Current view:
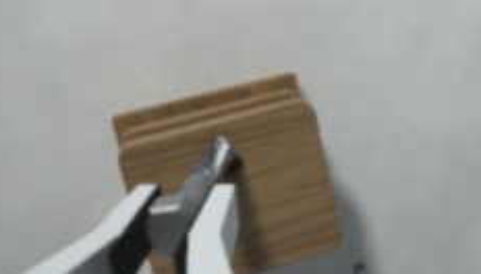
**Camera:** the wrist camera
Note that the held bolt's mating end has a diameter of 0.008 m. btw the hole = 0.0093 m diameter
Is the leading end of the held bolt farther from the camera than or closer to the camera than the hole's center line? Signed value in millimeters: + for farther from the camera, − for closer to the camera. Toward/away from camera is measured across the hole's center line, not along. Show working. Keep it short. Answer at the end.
Tip at (222, 149), hole at (229, 166)
Gap along the axis ≈ 2.6 mm
Pushed straight in, it lands at (221, 147)
Its miss has a component of 20.4 px closer to the camera
Scale that way ≈ 3.2 px/mm
Offset = 20.4 / 3.2 = 6.4 mm
So: -6.4
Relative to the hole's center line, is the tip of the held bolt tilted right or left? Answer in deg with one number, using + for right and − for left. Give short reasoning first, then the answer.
Tip at (222, 149)
50 mm back along its center line: (178, 222)
If it were straight, that would be at (245, 201)
The difference has a component of 70.1 px left
At about 4.3 px/mm, that's 70.1 / 4.3 = 16.3 mm
Its tail end leans asin(16.3 / 50) = 19° that way, so its tip points right
So: 19
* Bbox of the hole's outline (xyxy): [214, 151, 244, 181]
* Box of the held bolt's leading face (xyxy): [209, 137, 234, 161]
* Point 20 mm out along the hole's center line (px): (237, 185)
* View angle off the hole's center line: 16°
